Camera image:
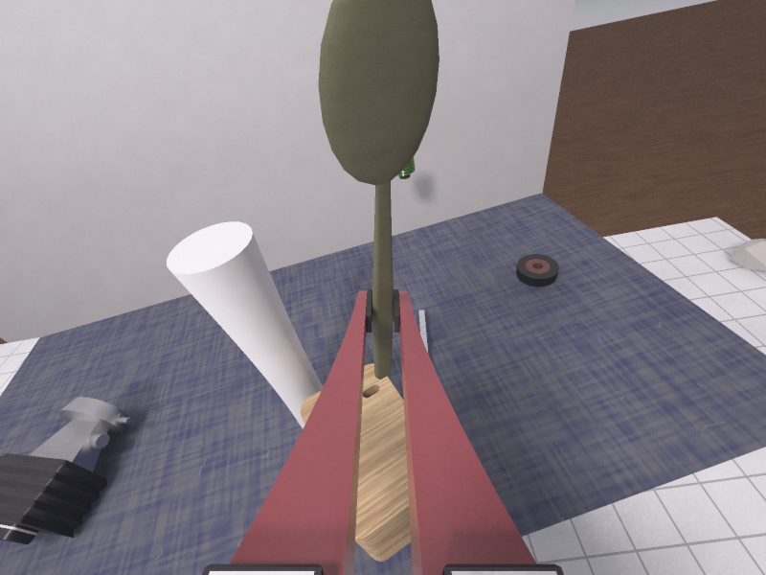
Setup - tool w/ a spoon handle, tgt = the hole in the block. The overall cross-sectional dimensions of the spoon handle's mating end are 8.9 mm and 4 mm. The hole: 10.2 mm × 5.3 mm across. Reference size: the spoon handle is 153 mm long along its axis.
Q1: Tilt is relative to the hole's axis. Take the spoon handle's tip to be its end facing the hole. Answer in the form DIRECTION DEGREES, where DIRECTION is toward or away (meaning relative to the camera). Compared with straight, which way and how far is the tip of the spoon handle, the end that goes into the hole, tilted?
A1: away 9.7
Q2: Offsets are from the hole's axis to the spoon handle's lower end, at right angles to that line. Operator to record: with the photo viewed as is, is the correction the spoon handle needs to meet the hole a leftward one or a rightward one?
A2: Leftward
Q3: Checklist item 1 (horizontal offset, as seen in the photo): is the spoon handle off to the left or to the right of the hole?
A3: Right
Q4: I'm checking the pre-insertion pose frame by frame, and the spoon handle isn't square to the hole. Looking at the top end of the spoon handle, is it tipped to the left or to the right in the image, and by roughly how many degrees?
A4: To the right, about 6.8°
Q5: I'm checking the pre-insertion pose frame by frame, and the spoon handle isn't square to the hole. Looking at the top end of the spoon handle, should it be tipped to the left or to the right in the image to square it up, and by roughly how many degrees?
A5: To the left, about 6.8°
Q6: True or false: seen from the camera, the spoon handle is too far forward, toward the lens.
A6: True
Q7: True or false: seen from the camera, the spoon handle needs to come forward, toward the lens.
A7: False
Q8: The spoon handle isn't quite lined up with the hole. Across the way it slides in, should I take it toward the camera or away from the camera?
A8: away
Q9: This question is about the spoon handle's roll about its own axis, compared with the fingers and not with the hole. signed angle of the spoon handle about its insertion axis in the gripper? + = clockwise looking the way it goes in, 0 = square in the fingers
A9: -30.4°
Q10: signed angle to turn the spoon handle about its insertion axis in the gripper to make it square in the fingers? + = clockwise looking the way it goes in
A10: +30.4°
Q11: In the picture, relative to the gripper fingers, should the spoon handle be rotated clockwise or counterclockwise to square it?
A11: It should be rotated clockwise.
